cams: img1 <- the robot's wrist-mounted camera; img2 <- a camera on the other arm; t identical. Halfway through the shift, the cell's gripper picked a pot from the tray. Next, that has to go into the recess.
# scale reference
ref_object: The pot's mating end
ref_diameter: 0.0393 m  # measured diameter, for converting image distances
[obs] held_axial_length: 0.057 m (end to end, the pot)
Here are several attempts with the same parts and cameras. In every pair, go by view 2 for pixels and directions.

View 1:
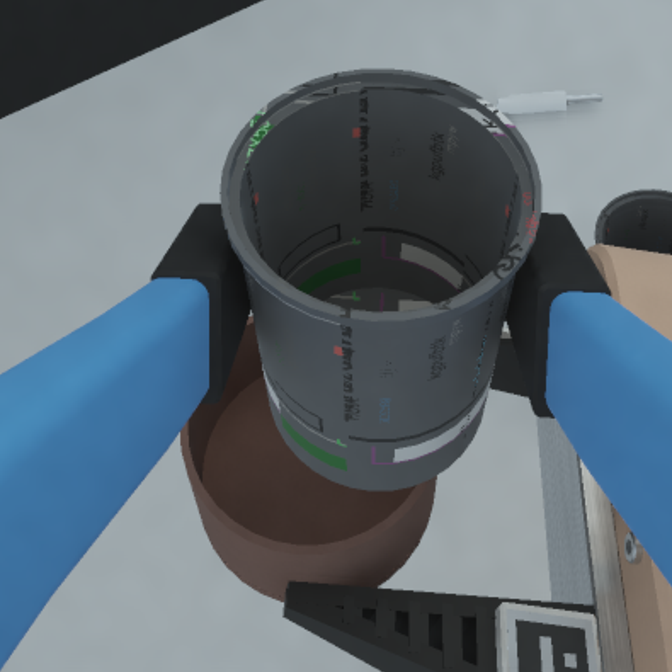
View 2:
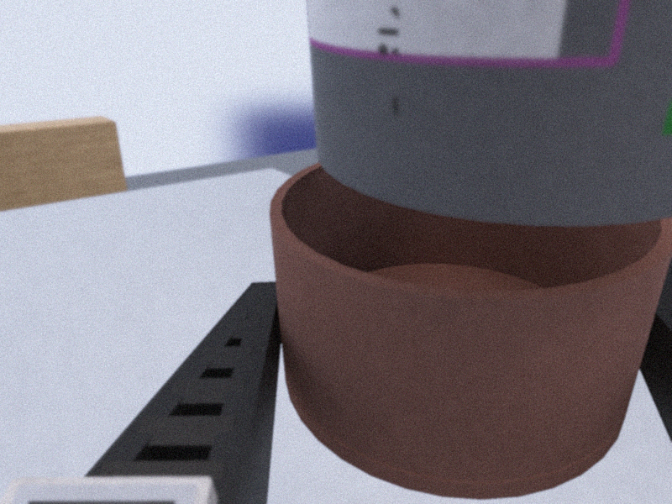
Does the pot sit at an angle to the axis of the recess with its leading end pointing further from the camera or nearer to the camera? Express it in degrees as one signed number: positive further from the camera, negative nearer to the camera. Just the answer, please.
0
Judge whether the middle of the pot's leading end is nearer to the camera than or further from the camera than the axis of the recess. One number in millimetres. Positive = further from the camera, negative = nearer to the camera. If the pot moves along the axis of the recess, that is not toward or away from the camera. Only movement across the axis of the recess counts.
-11
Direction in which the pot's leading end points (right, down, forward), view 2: [0.04, 0.89, 0.46]

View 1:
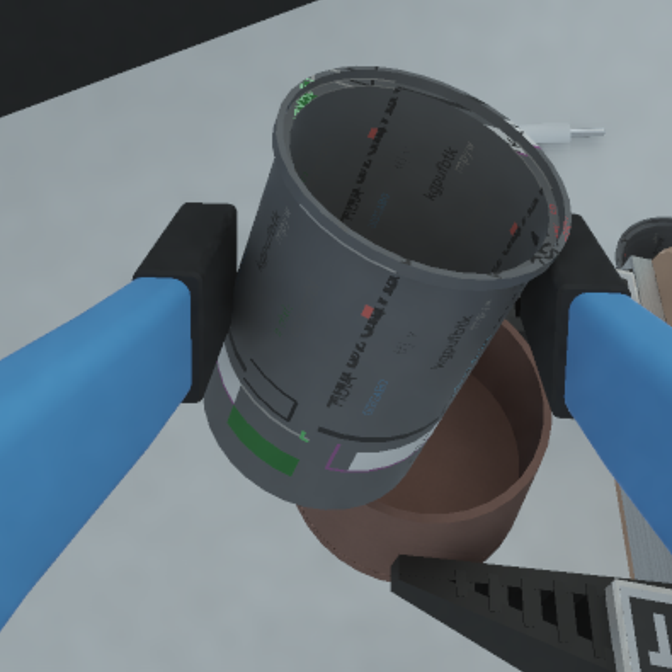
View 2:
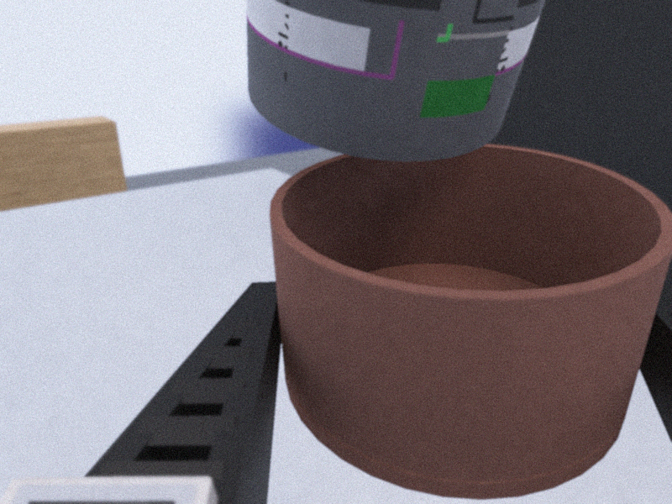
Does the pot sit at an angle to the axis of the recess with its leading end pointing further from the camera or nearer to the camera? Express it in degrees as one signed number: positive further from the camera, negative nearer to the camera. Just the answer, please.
12
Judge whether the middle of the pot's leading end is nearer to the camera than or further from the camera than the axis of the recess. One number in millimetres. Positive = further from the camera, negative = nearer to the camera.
19
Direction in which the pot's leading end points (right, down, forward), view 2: [-0.10, 0.76, 0.64]

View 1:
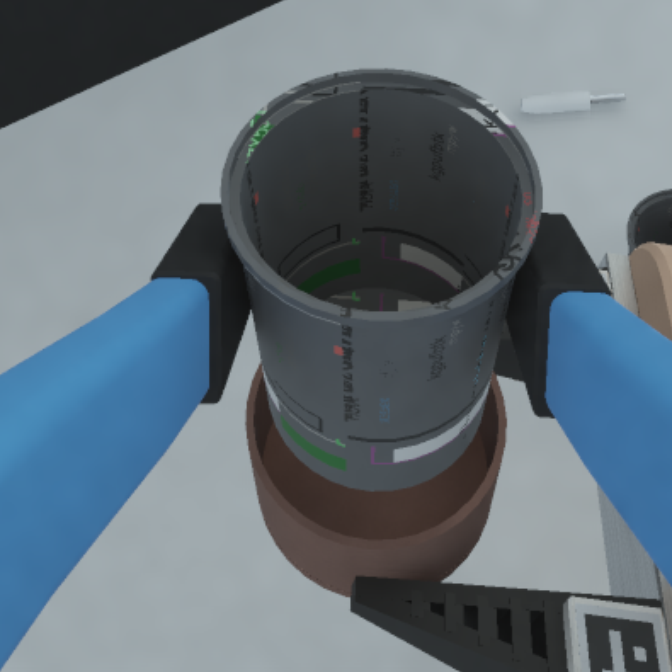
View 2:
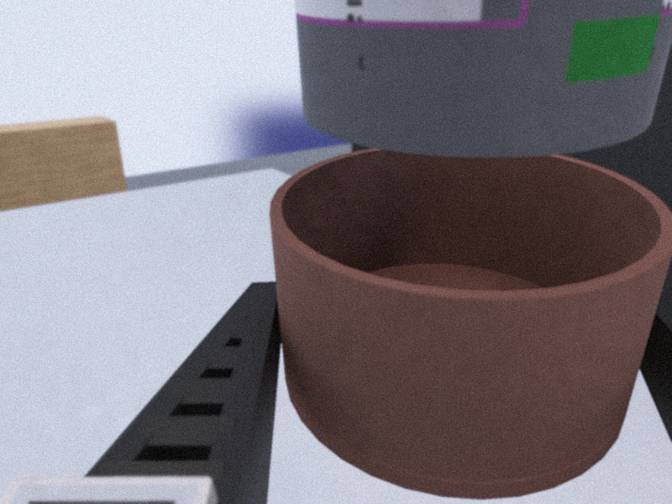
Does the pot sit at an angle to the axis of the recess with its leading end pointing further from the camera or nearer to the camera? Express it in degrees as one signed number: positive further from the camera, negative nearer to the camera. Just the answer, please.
0
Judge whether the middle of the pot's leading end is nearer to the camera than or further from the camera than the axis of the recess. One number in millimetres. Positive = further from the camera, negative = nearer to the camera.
0
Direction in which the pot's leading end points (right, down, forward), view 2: [0.04, 0.89, 0.46]

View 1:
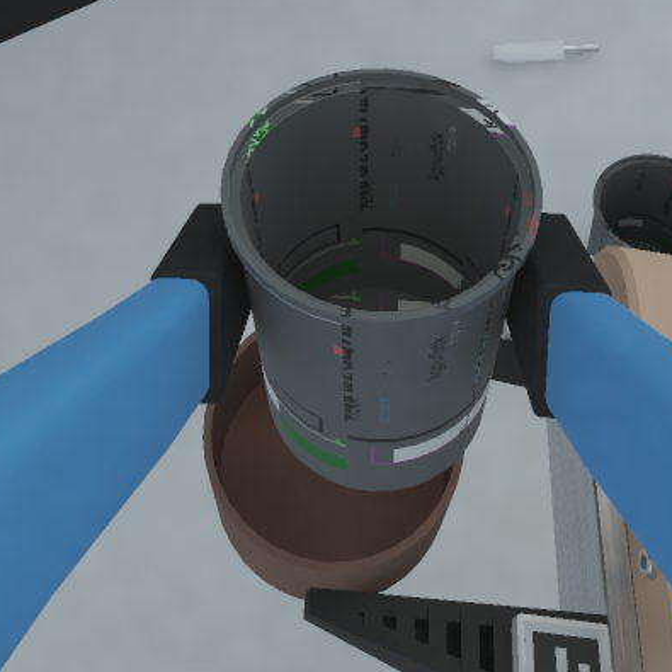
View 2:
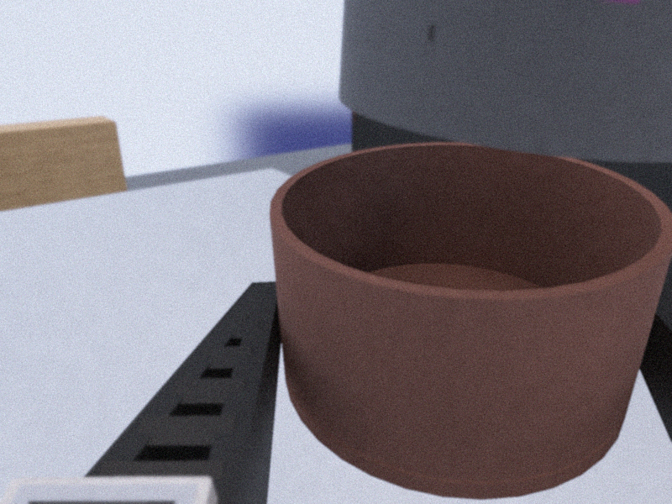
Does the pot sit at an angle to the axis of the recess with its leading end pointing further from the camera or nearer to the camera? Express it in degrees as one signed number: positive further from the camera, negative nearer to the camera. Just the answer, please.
-4
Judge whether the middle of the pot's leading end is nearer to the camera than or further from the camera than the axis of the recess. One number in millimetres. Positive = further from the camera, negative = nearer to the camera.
-6
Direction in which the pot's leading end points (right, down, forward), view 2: [-0.07, 0.91, 0.42]

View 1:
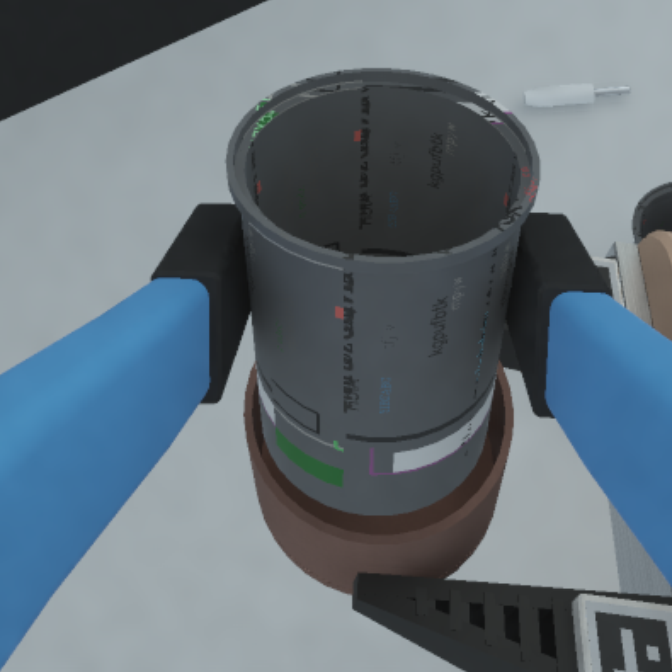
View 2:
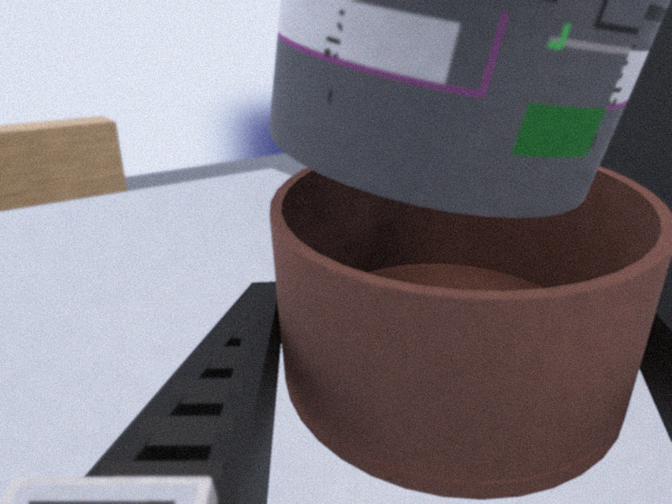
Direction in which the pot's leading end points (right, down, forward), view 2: [-0.16, 0.87, 0.46]

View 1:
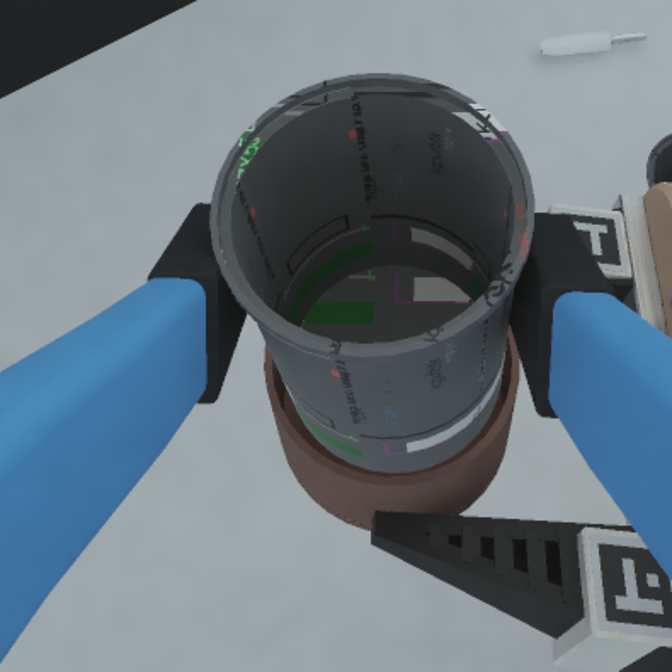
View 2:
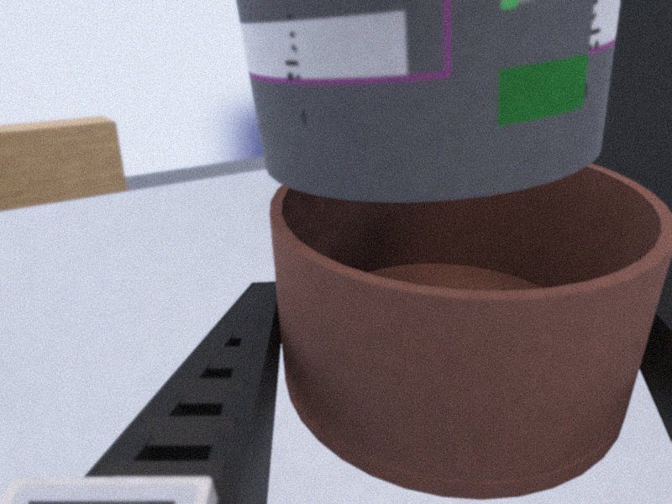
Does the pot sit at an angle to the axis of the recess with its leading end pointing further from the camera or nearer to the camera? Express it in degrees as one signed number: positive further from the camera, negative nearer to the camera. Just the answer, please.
-2
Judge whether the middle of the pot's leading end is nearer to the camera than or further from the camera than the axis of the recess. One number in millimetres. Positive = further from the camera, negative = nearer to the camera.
-2
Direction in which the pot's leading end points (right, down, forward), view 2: [0.10, 0.90, 0.42]
